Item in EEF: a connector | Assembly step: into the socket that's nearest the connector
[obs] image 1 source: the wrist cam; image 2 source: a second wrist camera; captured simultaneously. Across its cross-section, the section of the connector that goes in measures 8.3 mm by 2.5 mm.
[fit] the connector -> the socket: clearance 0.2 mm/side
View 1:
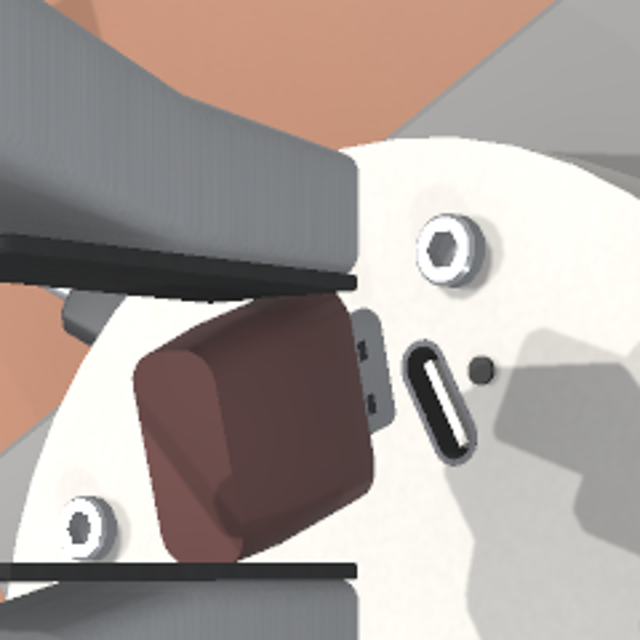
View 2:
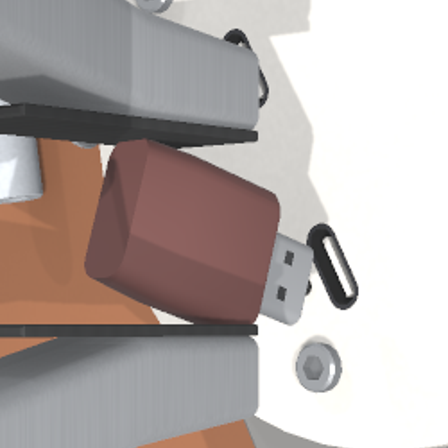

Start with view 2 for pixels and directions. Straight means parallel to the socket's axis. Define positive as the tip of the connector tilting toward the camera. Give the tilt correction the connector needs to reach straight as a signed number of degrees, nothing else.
-9

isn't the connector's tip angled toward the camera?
yes

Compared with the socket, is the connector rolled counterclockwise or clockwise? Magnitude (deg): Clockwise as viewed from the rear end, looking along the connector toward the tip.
29° clockwise

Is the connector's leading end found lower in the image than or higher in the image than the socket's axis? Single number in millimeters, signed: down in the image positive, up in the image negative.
+2.1

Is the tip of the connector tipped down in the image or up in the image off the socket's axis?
Down

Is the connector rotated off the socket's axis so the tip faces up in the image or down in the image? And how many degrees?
17° down

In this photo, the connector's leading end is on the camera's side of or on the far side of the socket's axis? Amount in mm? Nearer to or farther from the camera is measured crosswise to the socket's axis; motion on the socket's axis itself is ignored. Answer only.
0.9 mm to the camera's side

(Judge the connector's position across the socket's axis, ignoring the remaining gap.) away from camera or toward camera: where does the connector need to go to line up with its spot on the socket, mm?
away from camera, 0.9 mm
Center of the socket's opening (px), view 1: (438, 402)
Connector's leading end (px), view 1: (374, 367)
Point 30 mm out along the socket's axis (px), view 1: (145, 377)
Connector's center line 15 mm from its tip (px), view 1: (262, 423)
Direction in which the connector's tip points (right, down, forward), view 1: [0.53, -0.29, 0.80]
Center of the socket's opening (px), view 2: (332, 266)
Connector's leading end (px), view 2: (300, 286)
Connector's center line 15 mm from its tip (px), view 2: (188, 238)
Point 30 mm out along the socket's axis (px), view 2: (127, 262)
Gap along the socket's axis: 6.2 mm
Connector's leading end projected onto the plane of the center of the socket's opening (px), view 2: (339, 286)
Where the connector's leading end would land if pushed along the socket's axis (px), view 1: (429, 372)

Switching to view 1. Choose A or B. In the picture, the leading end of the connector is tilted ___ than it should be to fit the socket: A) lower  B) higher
B

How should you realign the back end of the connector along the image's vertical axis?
Tilt it up
